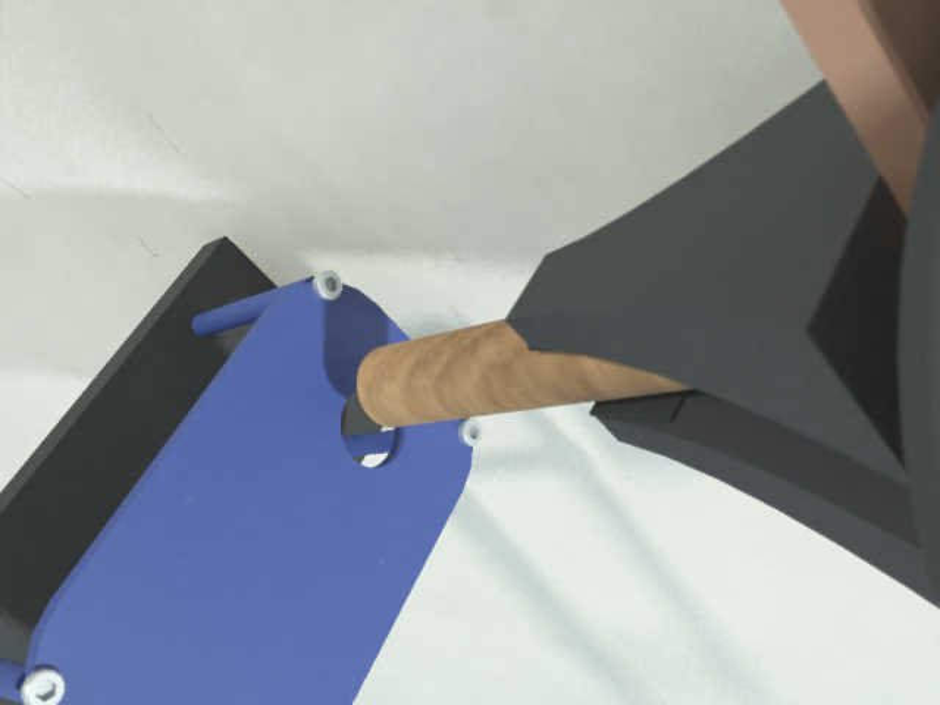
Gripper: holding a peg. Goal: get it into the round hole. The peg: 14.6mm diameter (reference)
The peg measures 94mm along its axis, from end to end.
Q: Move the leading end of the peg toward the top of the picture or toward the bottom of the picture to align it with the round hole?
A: Down
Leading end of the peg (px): (389, 386)
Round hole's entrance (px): (374, 426)
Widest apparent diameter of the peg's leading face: 81 px
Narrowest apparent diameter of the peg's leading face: 64 px
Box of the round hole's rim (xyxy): [340, 386, 405, 467]
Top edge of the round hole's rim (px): (368, 386)
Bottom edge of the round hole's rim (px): (380, 467)
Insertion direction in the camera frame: [-0.68, 0.14, 0.72]
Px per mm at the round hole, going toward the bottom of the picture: 5.4
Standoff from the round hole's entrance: 10 mm
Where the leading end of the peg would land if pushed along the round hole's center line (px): (356, 392)
